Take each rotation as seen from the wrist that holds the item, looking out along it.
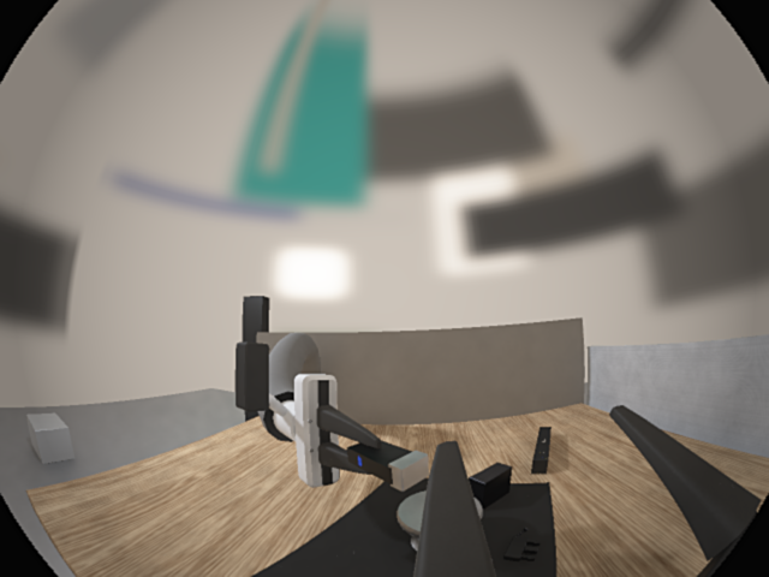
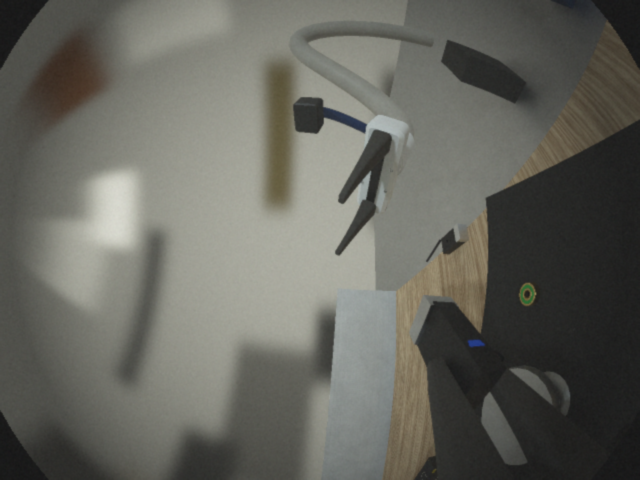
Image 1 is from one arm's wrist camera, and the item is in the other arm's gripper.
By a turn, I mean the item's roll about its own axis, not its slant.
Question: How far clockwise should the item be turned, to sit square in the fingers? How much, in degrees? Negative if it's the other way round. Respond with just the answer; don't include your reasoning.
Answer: -8
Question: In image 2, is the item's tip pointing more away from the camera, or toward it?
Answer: away
